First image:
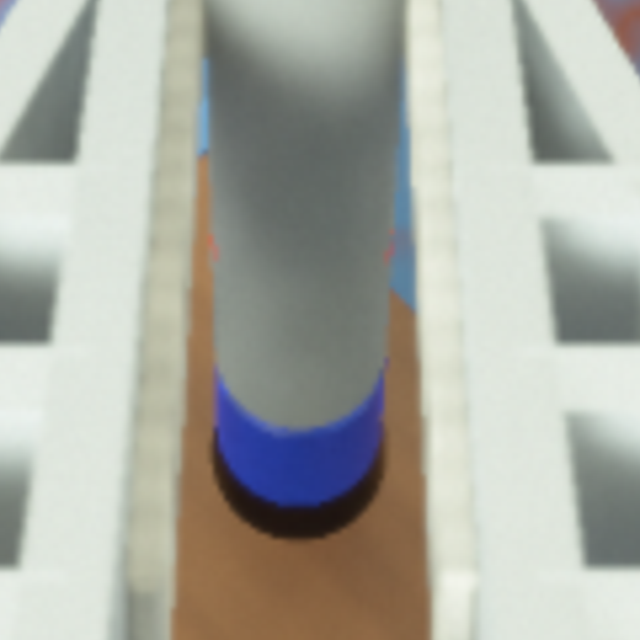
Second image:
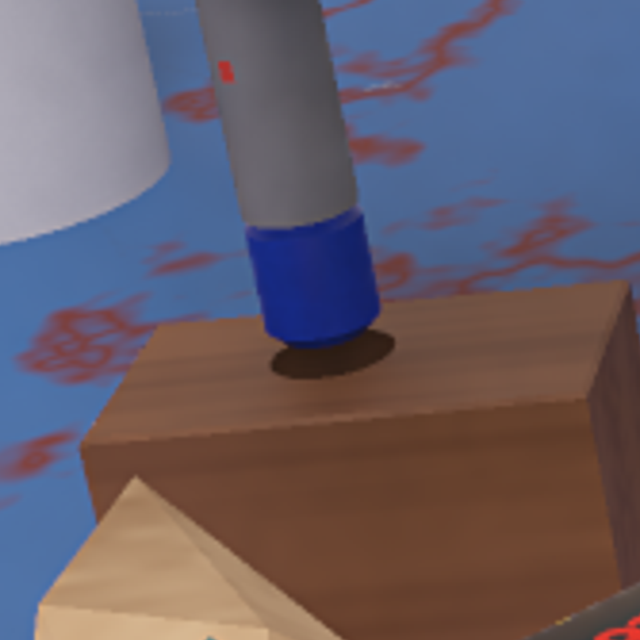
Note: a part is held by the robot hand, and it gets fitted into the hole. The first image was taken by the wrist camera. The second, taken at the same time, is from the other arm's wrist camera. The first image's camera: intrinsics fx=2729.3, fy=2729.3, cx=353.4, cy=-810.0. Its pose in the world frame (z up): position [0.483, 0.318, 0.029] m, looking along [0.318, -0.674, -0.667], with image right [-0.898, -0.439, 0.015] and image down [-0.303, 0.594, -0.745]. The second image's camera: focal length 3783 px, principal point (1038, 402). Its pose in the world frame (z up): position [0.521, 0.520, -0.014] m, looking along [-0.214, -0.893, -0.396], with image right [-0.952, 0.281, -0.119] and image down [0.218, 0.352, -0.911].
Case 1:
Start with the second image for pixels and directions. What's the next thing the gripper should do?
It's lined up and straight, so slide it straight in.
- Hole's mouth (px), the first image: (299, 449)
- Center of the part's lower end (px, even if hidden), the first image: (299, 429)
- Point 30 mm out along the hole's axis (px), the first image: (300, 148)
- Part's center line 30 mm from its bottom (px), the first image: (303, 122)
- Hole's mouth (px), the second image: (332, 353)
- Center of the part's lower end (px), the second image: (326, 331)
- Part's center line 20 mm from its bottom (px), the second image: (271, 64)
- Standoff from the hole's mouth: 1.7 mm
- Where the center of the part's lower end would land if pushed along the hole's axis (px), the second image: (330, 353)
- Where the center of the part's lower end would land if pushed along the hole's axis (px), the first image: (299, 444)
